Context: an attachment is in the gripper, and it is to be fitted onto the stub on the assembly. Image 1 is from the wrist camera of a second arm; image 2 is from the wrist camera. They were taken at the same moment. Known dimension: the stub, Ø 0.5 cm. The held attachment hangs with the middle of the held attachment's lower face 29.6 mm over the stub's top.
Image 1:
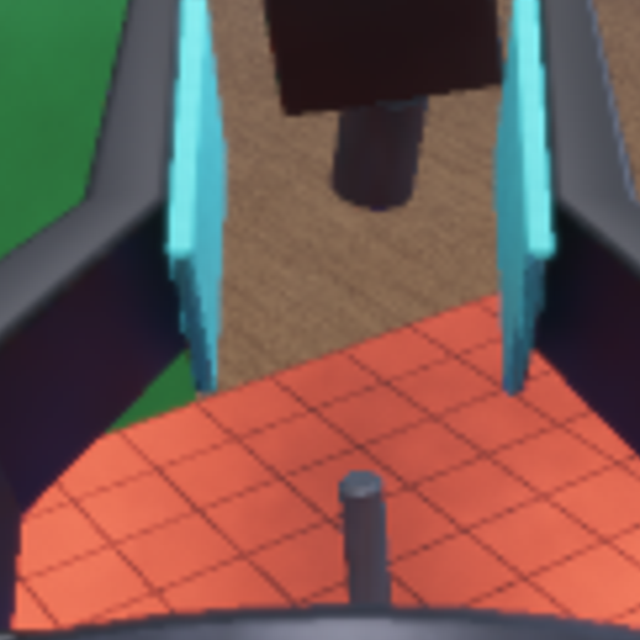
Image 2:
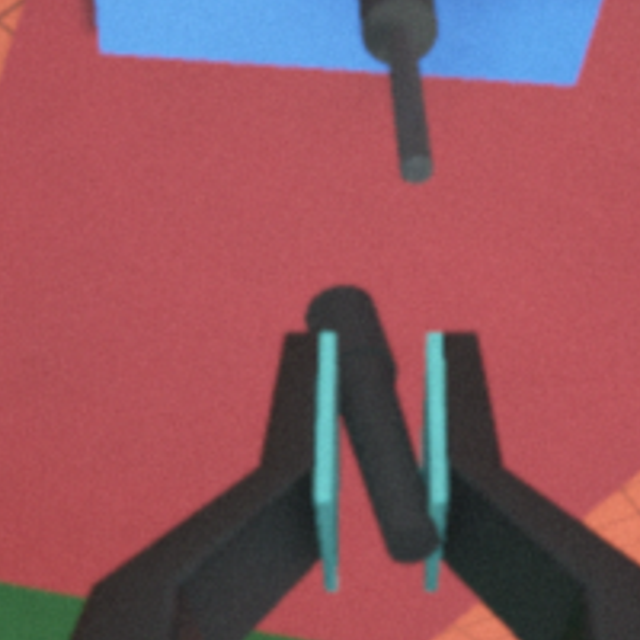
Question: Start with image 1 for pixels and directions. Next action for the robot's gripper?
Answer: Tilt the attachment's rear end 11° left and 9° to the far side, pivoting on its leading end. Shift the attachment 3.7 mm left and 12.3 mm to the near side. Then push it straight on.
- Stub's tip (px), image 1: [360, 478]
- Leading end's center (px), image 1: [371, 189]
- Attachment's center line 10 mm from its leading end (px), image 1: [383, 111]
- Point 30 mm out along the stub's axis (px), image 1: [340, 235]
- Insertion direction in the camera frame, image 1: [0.08, 0.91, 0.41]
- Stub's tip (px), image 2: [417, 174]
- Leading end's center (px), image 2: [339, 313]
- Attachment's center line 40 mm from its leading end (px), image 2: [411, 539]
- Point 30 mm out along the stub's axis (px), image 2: [435, 328]
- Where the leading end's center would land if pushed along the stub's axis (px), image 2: [331, 159]
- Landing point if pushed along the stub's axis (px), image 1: [387, 418]
